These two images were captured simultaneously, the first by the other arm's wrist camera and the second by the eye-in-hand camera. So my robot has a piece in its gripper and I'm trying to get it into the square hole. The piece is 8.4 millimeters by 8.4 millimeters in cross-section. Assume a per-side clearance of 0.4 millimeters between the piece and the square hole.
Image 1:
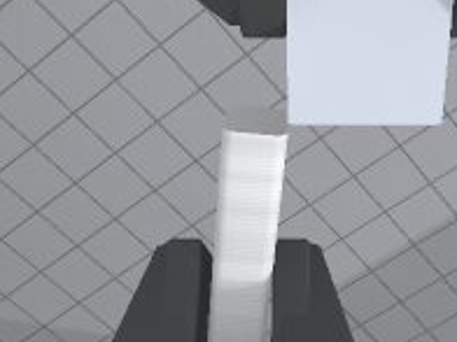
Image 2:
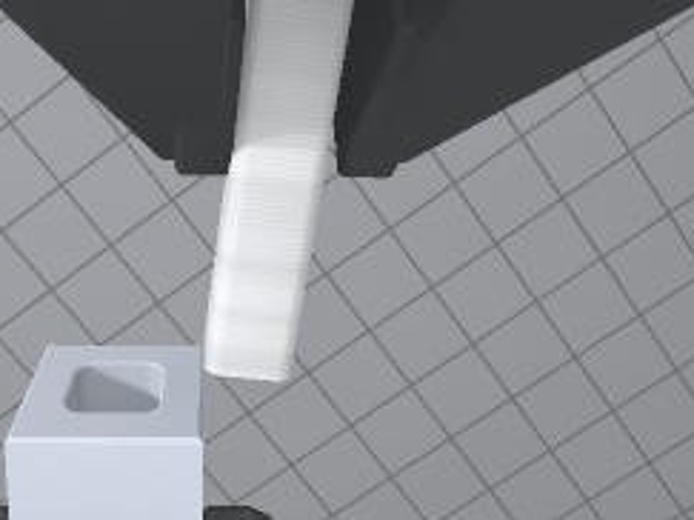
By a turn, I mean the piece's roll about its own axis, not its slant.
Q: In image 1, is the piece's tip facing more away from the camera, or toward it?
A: Toward
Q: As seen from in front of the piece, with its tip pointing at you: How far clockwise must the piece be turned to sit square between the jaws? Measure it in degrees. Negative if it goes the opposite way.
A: 0.0
